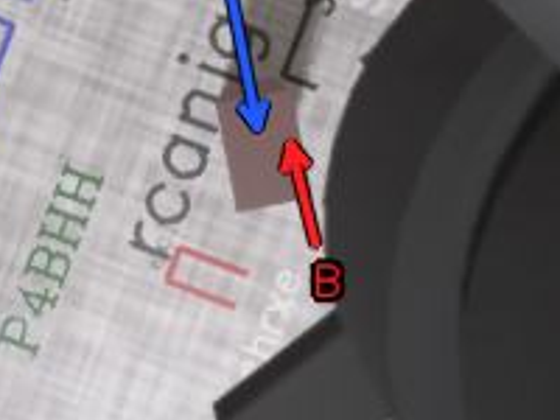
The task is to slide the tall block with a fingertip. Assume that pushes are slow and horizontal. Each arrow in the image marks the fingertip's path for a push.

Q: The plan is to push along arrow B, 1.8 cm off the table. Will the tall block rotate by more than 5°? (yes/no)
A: yes
